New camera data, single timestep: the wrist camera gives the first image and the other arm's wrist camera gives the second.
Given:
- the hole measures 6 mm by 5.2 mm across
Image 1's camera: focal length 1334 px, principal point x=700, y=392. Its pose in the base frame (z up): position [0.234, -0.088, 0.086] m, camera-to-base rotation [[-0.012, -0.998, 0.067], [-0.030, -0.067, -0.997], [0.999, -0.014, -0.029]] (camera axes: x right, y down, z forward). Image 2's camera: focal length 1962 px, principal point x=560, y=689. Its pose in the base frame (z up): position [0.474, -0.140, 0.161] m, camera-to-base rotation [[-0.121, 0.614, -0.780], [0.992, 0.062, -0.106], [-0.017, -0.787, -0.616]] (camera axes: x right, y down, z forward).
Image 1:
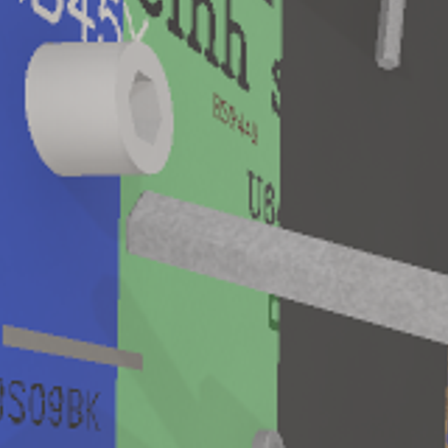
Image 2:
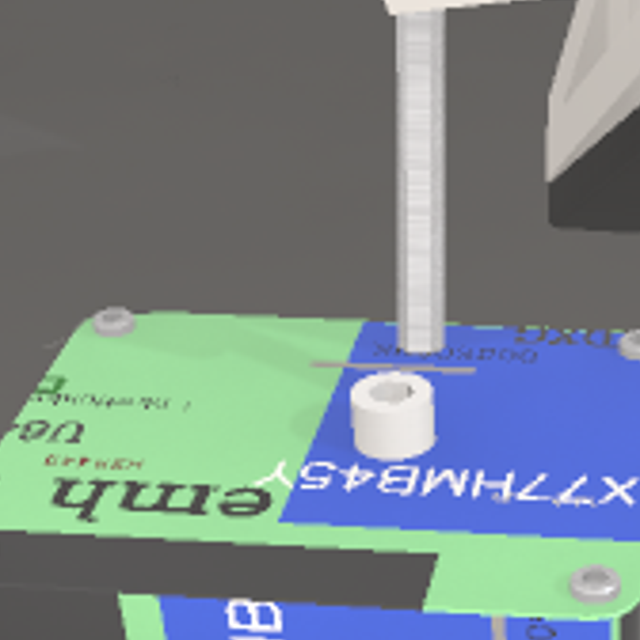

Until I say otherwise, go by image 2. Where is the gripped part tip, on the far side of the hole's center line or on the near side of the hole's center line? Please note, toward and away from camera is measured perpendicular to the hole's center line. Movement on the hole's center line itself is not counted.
far side

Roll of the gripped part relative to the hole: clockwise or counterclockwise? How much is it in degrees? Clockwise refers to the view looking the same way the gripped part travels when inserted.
4 degrees counterclockwise

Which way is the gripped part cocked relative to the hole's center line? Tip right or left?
left

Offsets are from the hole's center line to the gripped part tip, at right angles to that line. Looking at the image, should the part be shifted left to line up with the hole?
Yes

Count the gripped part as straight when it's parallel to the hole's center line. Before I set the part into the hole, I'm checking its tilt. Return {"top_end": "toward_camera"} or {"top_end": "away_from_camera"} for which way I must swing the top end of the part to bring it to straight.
{"top_end": "toward_camera"}
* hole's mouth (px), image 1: x=145, y=108
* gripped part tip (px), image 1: x=141, y=222
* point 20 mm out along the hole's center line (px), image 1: x=400, y=103
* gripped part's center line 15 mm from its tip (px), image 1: x=328, y=275
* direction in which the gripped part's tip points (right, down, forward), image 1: [-0.96, -0.27, 0.05]
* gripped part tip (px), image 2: x=421, y=350
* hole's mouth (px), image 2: x=391, y=391
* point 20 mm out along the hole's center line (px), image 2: x=379, y=243
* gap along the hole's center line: 1 mm
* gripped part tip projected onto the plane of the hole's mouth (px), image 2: x=421, y=356
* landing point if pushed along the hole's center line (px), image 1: x=131, y=222

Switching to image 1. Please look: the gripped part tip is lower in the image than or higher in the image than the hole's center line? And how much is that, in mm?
9 mm lower

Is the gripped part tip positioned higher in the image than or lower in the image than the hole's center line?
lower

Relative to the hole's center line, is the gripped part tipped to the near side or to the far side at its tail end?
near side

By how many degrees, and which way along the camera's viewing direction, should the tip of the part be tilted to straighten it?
4° toward the camera
